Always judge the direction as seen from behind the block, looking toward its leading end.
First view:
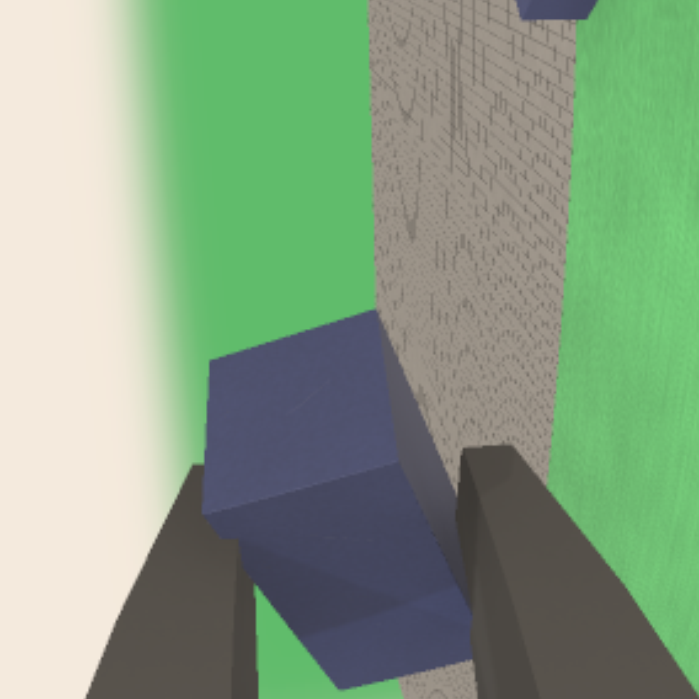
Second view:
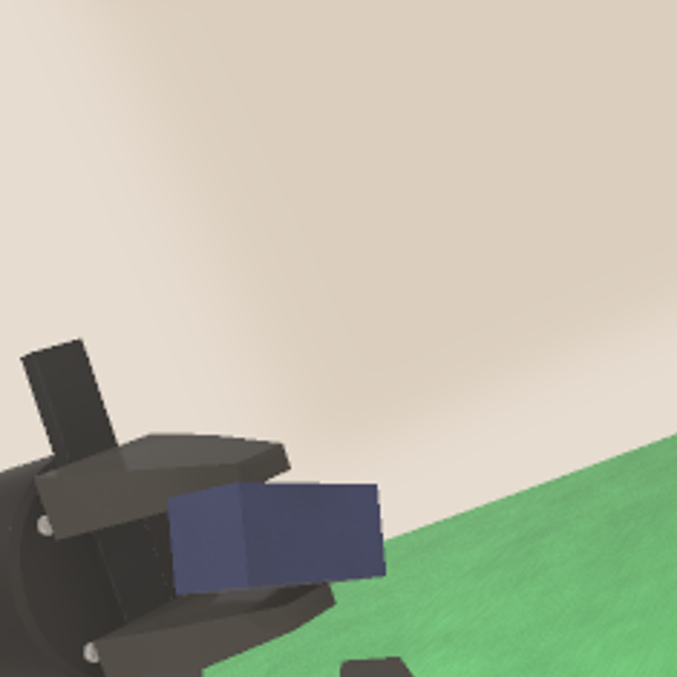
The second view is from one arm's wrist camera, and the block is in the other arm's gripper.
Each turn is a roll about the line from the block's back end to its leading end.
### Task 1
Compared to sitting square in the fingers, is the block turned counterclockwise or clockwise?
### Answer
Counterclockwise

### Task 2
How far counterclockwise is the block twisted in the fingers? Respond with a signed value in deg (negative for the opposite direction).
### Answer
18
